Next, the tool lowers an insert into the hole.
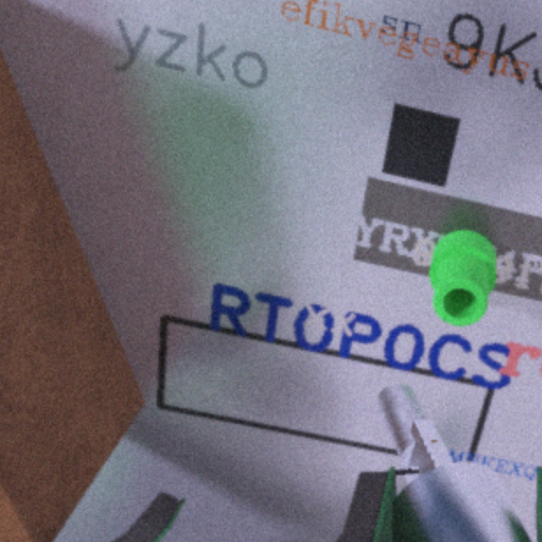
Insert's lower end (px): (394, 396)
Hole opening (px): (460, 303)
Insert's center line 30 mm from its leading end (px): (444, 504)
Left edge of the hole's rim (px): (443, 301)
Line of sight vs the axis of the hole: 29°
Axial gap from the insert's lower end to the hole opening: 3.7 cm
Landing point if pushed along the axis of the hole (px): (412, 310)
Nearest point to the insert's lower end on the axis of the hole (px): (451, 389)
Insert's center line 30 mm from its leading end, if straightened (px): (374, 497)

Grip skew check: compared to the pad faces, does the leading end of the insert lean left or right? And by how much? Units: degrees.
Left, 23°

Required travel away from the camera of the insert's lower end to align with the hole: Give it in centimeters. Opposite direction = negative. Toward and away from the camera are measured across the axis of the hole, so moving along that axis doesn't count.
-0.4

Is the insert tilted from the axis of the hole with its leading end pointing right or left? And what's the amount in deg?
Left, 25°

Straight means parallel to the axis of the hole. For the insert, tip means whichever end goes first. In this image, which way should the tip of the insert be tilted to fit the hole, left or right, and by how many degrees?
Right, 25 degrees

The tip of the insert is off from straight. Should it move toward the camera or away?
away

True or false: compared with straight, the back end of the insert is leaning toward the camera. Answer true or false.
false

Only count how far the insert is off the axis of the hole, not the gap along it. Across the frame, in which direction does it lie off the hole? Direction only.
left

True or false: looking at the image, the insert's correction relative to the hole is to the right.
True
